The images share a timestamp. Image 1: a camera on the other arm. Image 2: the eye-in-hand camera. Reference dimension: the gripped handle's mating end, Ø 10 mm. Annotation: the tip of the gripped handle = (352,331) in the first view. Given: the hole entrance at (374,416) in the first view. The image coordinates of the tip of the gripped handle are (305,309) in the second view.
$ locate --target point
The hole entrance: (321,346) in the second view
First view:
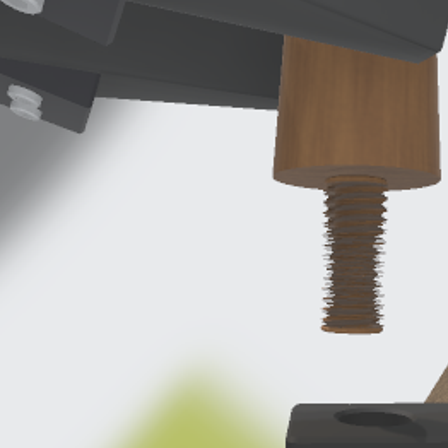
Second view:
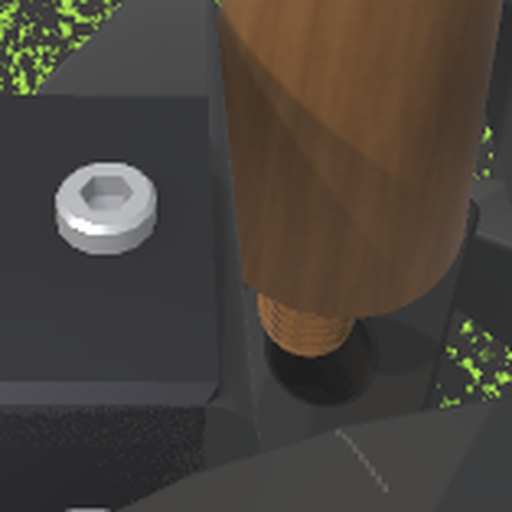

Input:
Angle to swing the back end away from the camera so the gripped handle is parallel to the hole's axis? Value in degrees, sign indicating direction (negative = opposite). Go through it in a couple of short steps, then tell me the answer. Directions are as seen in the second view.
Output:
Tip at (305,309)
30 mm back along its center line: (336,131)
If it were straight, that would be at (331,137)
The difference has a component of 6.7 px away from the camera
At about 9.97 px/mm, that's 6.7 / 9.97 = 0.7 mm
Its back end leans asin(0.7 / 30) = 1° that way, so its tip points towards the camera
Answer: -1
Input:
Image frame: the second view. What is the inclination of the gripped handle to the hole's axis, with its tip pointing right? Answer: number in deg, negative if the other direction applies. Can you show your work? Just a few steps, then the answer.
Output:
Tip at (305,309)
30 mm back along its center line: (336,131)
If it were straight, that would be at (331,137)
The difference has a component of 3.4 px right
At about 11.77 px/mm, that's 3.4 / 11.77 = 0.3 mm
Its back end leans asin(0.3 / 30) = 1° that way, so its tip points left
Answer: -1
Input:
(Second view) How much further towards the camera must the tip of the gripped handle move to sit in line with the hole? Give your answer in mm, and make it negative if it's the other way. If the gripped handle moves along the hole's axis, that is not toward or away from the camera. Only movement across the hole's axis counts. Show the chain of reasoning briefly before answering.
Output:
The second view: tip at (305,309), hole at (321,346)
The first view: tip at (352,331), hole at (374,416)
Let g be the gap along the axis, d the offset away from the second view's camera, and s the offset to the right in the second view
s ≈ -2.2 mm
In the second view it looks 2.8 mm out along the axis: 0.43 g + 0.9 d + 0.02 s = 2.8
In the first view it looks 13.0 mm out along the axis: 0.97 g + 0.06 d - 0.22 s = 13.0
Solving: g = 13.1 mm, d = -3.1 mm
Answer: -3.1
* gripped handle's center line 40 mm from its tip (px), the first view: (359,58)
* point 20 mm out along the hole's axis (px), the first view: (375,285)
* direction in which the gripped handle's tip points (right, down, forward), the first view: [-0.02, 0.99, 0.12]
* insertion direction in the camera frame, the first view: [0.00, 0.99, 0.11]
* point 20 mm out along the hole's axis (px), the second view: (337,250)
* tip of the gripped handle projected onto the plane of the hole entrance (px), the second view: (296,369)
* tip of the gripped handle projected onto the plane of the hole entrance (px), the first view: (351,414)
